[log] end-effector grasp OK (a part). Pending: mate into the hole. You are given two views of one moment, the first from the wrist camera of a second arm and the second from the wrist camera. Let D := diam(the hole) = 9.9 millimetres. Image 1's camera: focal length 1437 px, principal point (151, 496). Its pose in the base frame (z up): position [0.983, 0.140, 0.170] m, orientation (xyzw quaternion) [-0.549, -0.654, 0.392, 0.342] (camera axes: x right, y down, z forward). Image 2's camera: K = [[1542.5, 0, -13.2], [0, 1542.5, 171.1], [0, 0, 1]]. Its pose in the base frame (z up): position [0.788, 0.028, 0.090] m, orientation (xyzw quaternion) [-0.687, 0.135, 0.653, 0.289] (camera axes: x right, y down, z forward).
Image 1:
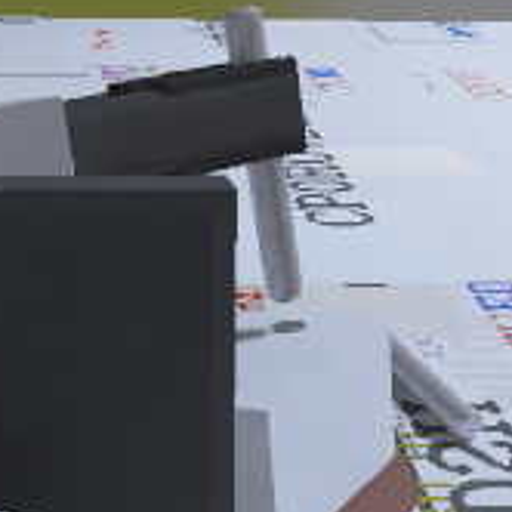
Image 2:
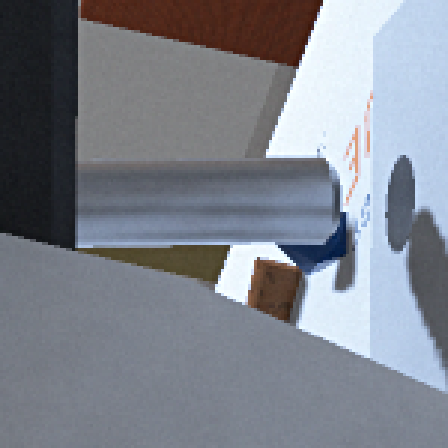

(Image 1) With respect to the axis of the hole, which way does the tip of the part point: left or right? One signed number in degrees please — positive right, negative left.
+4
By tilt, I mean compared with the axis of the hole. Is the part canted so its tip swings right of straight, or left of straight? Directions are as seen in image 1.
Right
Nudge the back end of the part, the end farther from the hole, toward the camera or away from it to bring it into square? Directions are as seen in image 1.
Toward the camera
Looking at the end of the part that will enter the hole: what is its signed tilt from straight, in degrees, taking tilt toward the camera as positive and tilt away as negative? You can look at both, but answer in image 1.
3°
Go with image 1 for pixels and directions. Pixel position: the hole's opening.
(286, 326)
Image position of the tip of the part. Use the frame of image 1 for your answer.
(286, 299)
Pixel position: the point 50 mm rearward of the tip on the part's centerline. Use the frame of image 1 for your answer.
(251, 79)
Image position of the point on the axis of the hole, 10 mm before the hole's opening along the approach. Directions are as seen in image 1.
(283, 285)
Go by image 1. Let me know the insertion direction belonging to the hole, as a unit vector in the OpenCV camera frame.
[0.11, 0.92, 0.39]
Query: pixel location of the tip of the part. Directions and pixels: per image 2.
(334, 199)
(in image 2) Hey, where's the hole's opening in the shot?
(400, 204)
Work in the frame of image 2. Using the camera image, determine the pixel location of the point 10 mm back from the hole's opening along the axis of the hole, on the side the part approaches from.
(300, 196)
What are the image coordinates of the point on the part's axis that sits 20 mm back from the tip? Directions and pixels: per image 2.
(136, 202)
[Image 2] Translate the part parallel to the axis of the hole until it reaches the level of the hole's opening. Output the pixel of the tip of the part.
(397, 204)
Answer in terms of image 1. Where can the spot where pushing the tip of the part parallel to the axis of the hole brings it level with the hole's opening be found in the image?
(288, 325)
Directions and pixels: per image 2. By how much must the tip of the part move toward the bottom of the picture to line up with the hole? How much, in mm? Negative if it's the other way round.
0.0
